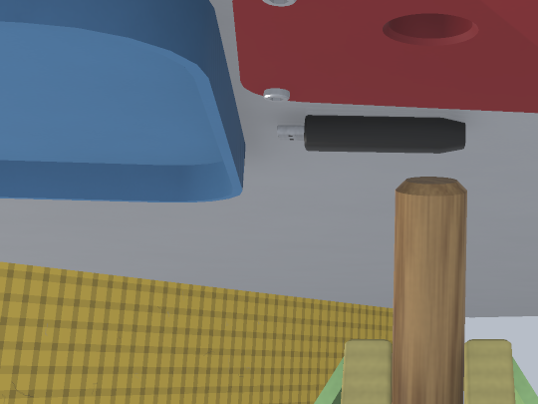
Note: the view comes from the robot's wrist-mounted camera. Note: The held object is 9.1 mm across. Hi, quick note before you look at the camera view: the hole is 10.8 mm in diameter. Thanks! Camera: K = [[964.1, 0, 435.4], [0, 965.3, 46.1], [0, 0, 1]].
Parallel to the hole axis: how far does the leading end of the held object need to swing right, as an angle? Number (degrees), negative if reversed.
-1
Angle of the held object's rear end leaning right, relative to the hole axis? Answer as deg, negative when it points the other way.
-1
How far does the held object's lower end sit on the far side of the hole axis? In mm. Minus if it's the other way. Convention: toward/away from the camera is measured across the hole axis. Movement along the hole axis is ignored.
+3.8
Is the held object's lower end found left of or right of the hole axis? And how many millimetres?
0.3 mm right
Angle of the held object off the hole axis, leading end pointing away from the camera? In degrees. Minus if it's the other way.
-19
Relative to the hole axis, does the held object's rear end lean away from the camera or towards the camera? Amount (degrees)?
19 deg away
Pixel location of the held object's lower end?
[431, 180]
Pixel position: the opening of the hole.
[430, 30]
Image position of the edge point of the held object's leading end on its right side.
[457, 180]
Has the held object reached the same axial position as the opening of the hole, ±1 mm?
no
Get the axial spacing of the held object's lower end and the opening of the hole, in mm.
18.7
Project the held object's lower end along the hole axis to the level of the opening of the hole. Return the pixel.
[432, 39]
